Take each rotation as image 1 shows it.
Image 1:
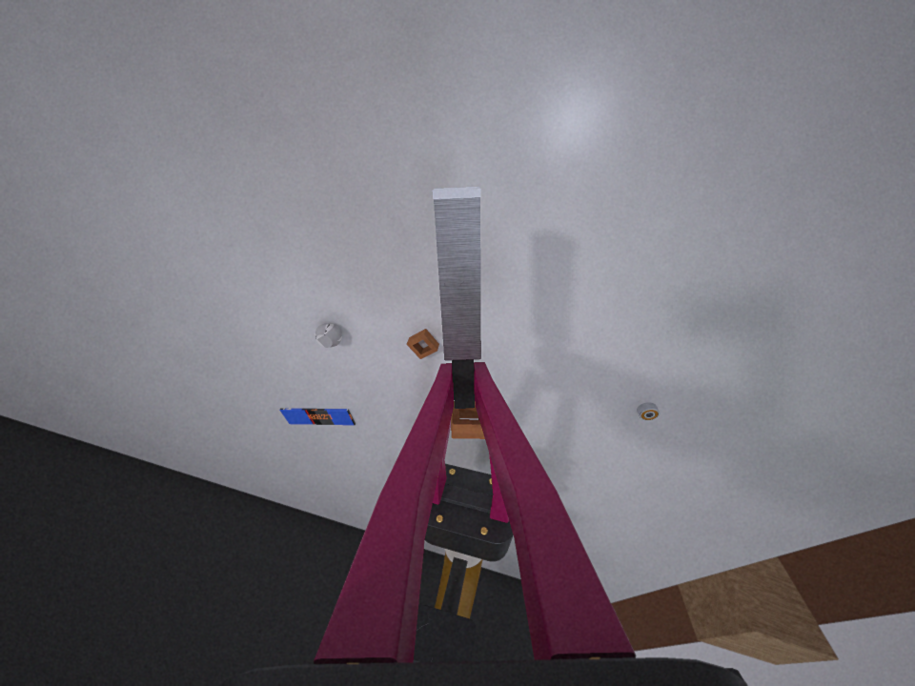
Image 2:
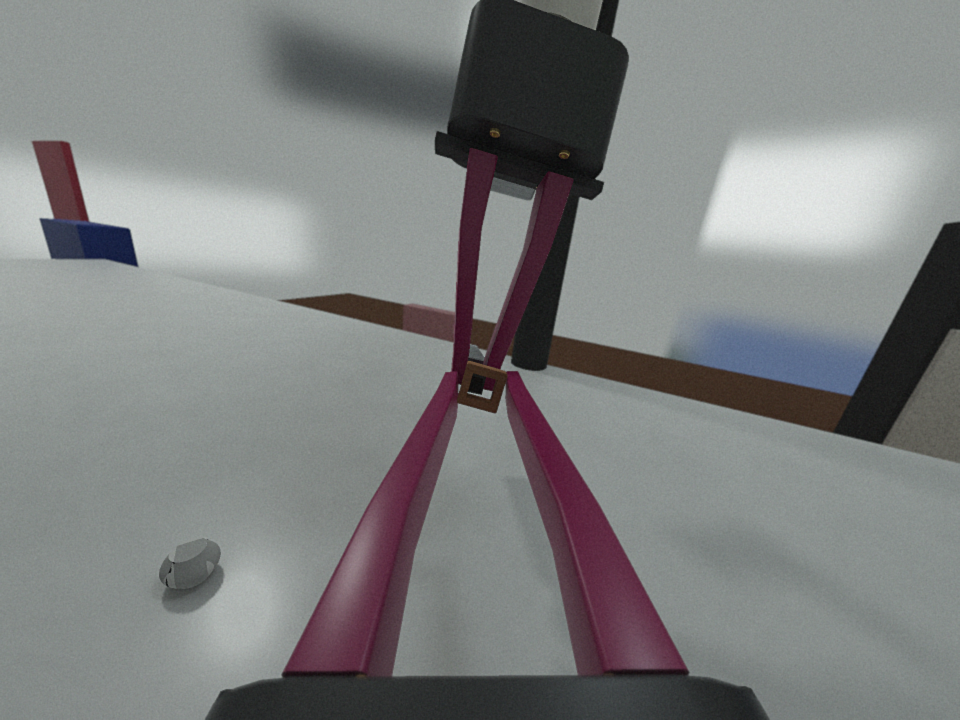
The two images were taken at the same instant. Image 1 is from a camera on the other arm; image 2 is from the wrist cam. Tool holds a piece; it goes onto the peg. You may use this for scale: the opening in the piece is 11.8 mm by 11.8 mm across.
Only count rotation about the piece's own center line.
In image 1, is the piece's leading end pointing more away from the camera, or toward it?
toward
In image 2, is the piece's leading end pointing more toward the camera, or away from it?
away
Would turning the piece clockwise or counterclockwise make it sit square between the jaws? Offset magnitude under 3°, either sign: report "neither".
clockwise
